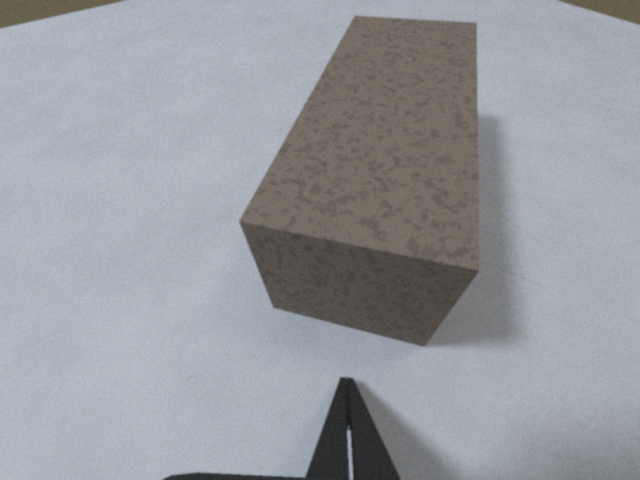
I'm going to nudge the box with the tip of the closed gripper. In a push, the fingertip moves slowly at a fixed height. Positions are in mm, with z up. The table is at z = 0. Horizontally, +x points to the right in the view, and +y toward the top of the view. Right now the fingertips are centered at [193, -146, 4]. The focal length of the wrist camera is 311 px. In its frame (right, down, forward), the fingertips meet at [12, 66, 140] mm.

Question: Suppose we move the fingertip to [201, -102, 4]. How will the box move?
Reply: It slides along with almost no turn.
